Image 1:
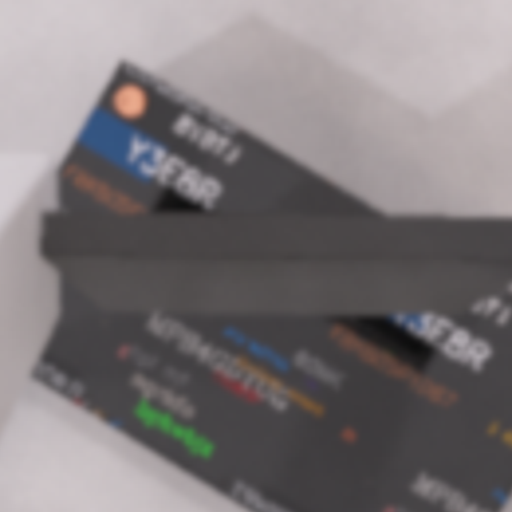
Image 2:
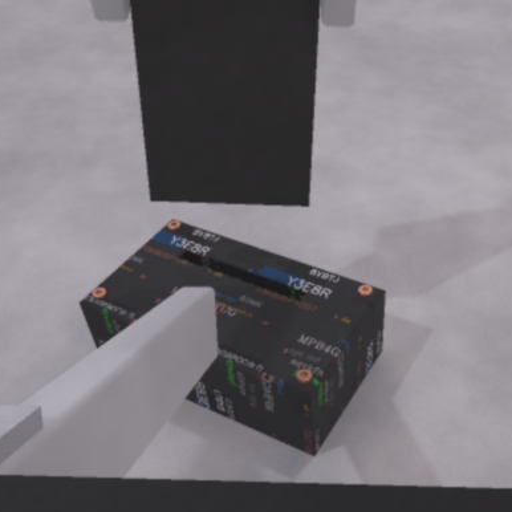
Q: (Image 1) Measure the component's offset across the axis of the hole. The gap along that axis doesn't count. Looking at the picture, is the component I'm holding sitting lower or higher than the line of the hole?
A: lower
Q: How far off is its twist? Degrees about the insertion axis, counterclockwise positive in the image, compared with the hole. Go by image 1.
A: +31
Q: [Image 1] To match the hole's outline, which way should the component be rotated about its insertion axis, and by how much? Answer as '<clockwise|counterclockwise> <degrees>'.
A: clockwise 31
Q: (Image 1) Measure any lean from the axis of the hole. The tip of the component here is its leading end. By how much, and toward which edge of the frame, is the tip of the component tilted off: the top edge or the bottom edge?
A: 8° toward the bottom edge
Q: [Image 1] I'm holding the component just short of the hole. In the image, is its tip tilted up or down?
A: Down
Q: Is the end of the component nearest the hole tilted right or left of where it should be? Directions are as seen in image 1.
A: left
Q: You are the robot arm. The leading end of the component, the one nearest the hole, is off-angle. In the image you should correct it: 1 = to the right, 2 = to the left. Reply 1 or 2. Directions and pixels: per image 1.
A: 1
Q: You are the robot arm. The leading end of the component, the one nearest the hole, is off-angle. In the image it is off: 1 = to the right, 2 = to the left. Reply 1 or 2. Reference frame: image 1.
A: 2
